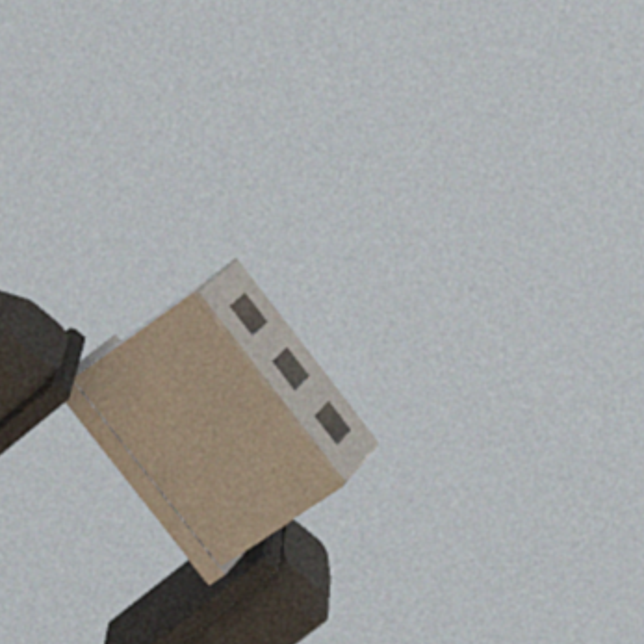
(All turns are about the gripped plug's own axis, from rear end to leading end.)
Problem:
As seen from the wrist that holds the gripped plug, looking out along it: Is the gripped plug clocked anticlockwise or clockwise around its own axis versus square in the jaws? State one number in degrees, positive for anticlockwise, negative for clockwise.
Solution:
19
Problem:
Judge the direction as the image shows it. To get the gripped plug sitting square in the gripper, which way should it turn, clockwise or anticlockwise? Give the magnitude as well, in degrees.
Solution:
19° anticlockwise
